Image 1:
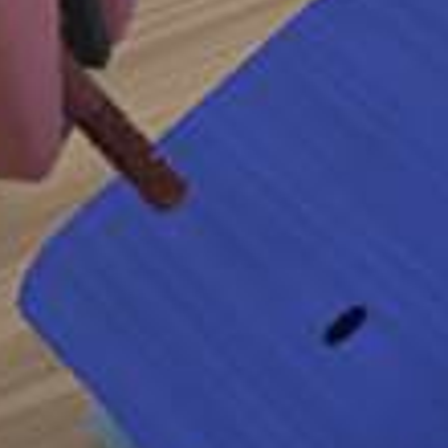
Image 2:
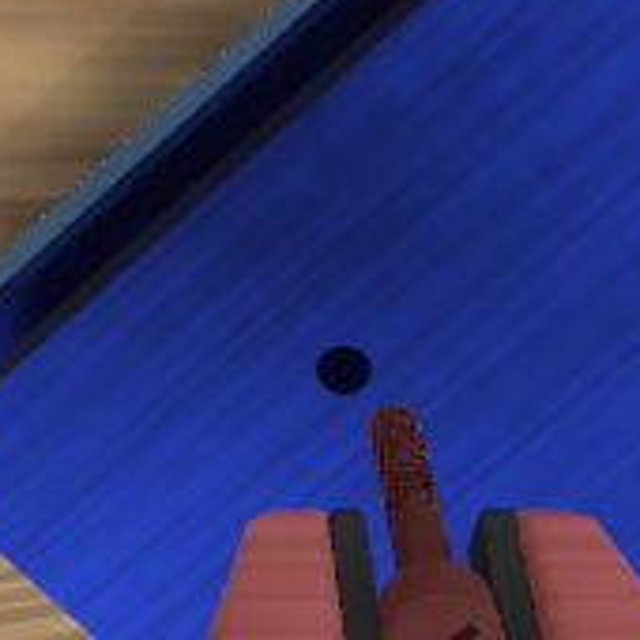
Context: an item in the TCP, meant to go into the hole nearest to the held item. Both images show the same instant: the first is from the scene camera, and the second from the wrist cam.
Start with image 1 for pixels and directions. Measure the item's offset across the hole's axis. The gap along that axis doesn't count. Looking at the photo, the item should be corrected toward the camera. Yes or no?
Yes

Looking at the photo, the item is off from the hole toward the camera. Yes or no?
No

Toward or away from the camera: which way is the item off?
Away from the camera

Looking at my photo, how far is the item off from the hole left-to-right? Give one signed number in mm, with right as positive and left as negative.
-3.0 mm

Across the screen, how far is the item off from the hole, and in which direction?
3.0 mm to the left

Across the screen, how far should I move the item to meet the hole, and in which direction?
3.0 mm to the right
